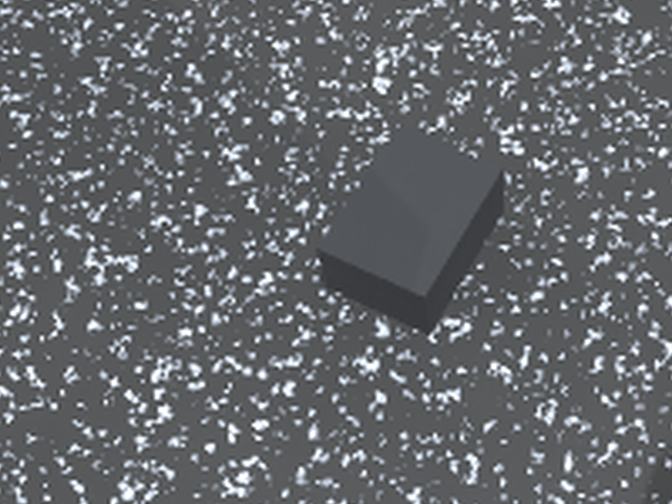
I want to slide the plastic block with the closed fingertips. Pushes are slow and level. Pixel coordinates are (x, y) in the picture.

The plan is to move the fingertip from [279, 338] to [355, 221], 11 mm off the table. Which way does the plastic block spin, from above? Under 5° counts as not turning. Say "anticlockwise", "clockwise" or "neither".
clockwise
